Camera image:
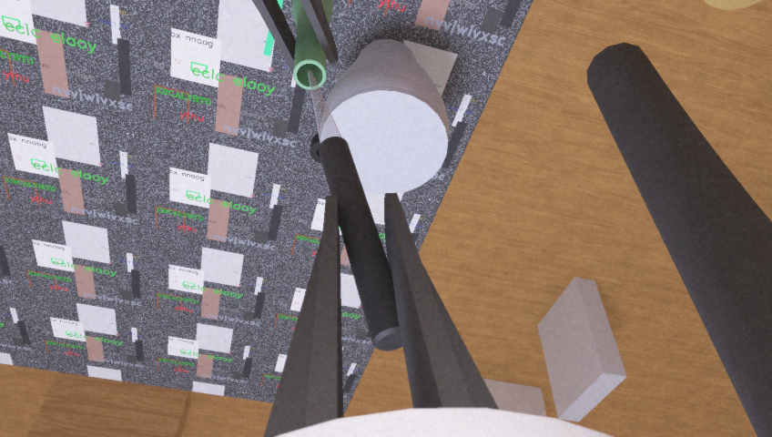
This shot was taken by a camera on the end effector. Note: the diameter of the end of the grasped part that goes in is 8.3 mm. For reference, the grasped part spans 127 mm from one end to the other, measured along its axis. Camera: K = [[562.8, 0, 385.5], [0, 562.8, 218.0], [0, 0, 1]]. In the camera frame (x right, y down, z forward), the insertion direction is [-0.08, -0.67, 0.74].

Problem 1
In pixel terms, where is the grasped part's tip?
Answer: (309, 72)

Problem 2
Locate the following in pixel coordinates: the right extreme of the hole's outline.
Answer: (322, 76)

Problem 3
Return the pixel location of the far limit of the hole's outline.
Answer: (309, 87)

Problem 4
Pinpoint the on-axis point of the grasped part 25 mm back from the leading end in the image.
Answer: (320, 108)

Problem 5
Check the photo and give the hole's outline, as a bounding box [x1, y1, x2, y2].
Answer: [296, 63, 322, 87]

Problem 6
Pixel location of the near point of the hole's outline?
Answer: (310, 63)

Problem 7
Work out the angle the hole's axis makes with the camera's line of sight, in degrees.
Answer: 28

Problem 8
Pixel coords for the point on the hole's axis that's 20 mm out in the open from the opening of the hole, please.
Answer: (309, 99)

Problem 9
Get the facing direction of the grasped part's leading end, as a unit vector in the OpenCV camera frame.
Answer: [-0.26, -0.71, 0.66]

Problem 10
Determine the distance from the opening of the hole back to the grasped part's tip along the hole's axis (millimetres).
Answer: 14

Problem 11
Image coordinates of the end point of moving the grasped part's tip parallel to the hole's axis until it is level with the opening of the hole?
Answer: (310, 56)

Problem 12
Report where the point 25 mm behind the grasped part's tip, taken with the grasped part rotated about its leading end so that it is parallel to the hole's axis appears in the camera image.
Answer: (308, 104)

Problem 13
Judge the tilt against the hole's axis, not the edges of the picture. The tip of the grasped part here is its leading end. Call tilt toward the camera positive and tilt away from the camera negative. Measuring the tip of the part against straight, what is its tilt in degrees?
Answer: +4°

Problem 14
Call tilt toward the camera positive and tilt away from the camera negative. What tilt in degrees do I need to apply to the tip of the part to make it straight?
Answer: -4°

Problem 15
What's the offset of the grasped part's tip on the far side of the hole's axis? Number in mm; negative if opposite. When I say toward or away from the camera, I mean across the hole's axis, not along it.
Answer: -9

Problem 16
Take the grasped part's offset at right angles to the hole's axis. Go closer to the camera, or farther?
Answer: Farther.
